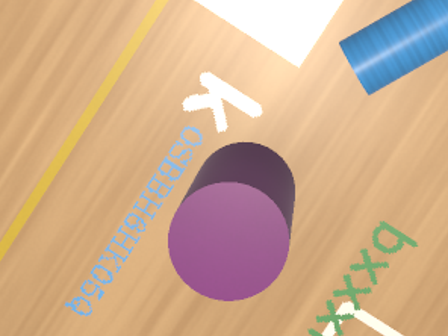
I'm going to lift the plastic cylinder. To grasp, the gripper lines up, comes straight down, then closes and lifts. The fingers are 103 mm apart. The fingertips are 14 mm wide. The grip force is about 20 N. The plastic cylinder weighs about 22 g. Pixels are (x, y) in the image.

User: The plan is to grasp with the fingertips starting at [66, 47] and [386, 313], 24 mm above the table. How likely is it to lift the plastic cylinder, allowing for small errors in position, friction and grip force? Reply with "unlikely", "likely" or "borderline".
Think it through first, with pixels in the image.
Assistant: Way in: clear.
The fingers overlap it by 16 mm from their tips.
Width at the pads: 27 mm
Once gripped, the pads press on it head-on.
Weight: about 22 g
Center of mass: [237, 214], 6 mm horizontally from the middle of where it's gripped
The pads can hold that.
Answer: likely
